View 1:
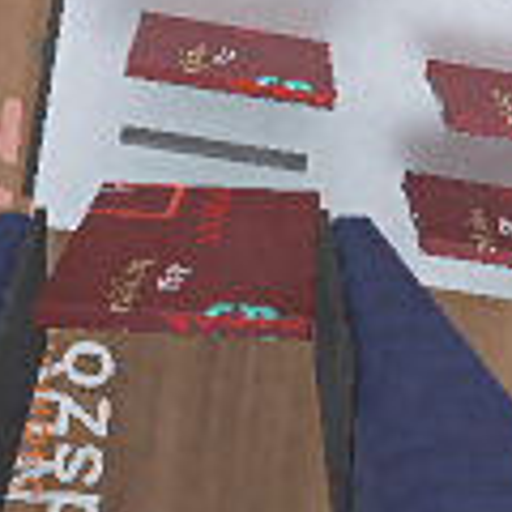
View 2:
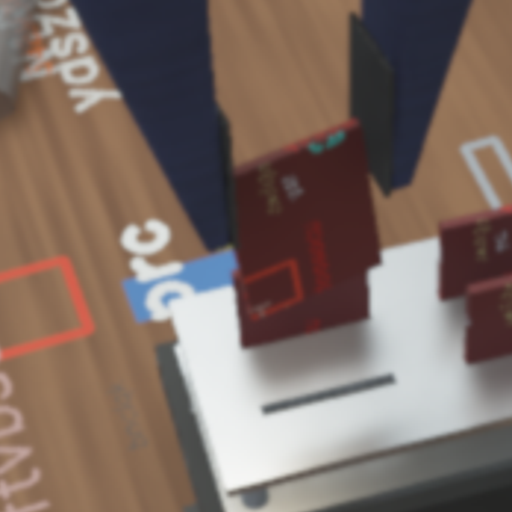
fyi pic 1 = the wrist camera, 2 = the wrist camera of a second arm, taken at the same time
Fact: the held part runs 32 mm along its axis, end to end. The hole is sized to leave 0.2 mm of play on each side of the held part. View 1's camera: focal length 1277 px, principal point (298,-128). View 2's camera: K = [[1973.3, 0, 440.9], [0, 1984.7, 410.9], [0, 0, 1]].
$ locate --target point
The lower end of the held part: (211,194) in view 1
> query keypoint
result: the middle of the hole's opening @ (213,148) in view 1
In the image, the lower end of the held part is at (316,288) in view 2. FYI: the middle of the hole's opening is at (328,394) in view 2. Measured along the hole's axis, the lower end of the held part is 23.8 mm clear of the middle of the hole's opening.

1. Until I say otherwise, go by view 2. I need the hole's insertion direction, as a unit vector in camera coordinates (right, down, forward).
[-0.01, 0.60, 0.80]
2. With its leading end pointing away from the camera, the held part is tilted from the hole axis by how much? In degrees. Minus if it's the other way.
-2
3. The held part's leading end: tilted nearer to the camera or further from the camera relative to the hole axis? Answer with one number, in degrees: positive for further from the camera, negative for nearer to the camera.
-2
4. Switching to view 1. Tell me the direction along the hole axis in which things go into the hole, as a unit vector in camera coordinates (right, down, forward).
[-0.03, -0.16, 0.99]
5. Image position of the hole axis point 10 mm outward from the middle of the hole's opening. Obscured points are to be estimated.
(210,179)
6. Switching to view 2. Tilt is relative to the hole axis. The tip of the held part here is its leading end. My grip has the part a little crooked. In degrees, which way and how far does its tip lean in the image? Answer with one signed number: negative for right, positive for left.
-5°
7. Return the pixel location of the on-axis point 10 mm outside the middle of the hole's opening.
(326,358)
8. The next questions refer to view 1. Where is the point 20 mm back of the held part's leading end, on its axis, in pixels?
(189,267)
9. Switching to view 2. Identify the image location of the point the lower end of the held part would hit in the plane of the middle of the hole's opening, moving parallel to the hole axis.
(321,376)
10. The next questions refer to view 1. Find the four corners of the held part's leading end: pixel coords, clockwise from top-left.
(104,180), (320,190), (319,208), (103,199)
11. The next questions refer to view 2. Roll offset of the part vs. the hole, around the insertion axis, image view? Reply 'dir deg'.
ccw 9
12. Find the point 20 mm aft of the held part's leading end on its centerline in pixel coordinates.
(299,204)
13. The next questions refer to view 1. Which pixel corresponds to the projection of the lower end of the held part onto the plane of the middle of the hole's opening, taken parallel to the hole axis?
(218,118)
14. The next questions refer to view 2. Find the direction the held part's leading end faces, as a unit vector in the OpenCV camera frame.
[0.08, 0.62, 0.78]
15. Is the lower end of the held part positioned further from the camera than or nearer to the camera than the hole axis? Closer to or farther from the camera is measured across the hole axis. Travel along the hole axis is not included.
further
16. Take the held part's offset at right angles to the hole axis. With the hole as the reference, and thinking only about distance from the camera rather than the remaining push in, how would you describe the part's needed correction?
Closer to the camera
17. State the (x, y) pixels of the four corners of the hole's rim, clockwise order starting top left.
(259,405), (393,372), (397,383), (262,417)
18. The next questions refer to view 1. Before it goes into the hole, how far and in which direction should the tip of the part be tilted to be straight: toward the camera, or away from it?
4° toward the camera
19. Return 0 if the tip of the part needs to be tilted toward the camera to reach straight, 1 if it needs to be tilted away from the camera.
0
